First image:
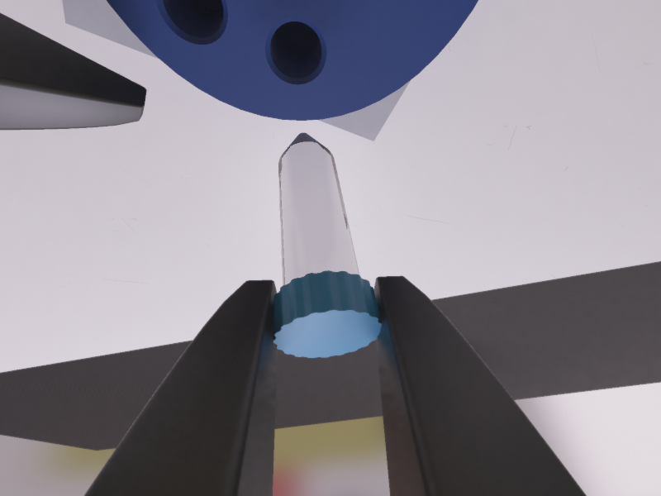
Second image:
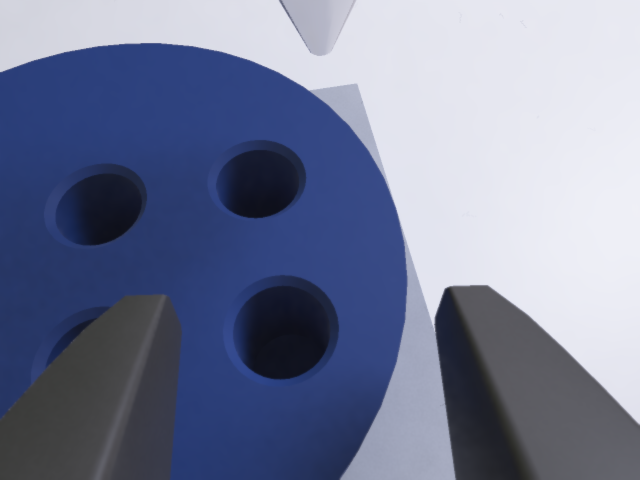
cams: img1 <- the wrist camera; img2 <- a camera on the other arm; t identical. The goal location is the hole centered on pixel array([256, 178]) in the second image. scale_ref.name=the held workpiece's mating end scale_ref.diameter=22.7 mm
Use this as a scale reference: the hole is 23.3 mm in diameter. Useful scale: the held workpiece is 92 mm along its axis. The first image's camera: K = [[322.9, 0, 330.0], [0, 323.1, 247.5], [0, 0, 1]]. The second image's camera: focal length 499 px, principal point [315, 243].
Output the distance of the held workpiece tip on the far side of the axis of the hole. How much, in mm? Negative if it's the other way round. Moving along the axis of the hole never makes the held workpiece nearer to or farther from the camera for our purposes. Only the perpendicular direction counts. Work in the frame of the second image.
12.3
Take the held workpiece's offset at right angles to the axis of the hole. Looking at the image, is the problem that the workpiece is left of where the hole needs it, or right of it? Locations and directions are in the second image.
It's right of it.
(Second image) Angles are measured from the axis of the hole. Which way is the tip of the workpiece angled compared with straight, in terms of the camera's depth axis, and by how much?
Toward the camera, 3°
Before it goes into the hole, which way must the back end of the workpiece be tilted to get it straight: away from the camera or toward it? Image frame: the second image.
The back end must be tilted 3° toward the camera.
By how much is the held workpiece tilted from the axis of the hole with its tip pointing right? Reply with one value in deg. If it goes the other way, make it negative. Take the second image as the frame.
2
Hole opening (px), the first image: [296, 53]
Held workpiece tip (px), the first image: [303, 138]
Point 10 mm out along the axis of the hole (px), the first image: [296, 62]
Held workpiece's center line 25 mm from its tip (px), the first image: [307, 174]
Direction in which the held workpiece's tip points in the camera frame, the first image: [-0.12, -0.77, 0.63]
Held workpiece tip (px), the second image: [320, 47]
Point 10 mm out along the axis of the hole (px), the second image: [252, 155]
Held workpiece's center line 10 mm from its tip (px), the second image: [319, 8]
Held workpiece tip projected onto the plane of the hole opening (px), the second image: [320, 138]
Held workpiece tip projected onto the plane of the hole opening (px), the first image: [302, 102]
